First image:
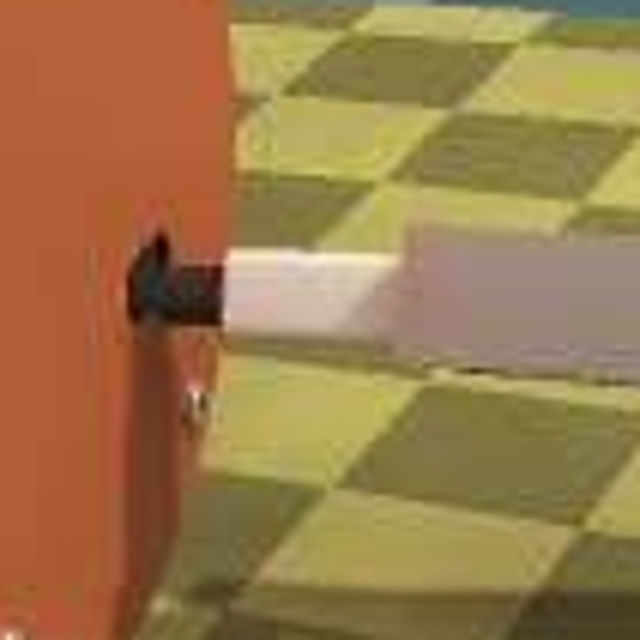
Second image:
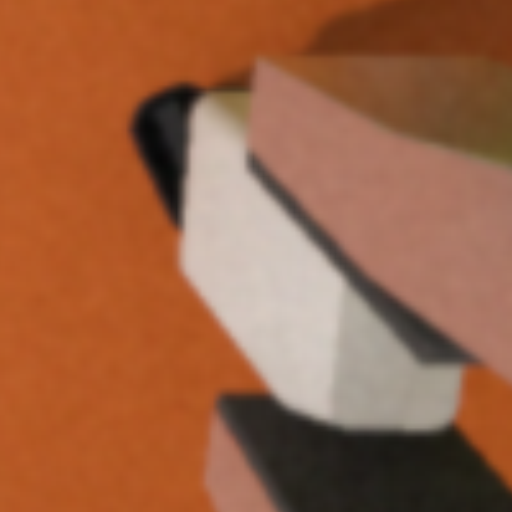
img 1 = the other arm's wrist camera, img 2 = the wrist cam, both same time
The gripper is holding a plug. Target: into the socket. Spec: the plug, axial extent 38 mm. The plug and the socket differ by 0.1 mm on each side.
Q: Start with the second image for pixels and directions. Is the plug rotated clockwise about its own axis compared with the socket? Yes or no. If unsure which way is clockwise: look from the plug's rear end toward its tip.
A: Yes
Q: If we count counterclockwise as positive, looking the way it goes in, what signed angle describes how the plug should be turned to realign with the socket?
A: 28°
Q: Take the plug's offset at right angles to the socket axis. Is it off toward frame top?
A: Yes
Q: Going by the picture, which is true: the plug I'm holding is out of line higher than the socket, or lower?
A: higher
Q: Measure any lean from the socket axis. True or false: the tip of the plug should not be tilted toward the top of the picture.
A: False
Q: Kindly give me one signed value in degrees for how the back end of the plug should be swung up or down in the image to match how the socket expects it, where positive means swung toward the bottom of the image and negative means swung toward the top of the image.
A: +5°
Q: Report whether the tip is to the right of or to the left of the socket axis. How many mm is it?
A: 2 mm right
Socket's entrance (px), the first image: (148, 276)
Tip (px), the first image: (167, 294)
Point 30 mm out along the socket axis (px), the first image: (421, 297)
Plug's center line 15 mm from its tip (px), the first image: (304, 301)
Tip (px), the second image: (220, 159)
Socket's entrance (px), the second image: (191, 160)
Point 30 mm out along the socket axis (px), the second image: (324, 324)
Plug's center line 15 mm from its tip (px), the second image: (278, 215)
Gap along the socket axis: 2 mm
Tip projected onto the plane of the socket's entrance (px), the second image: (213, 150)
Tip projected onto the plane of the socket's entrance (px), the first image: (149, 293)
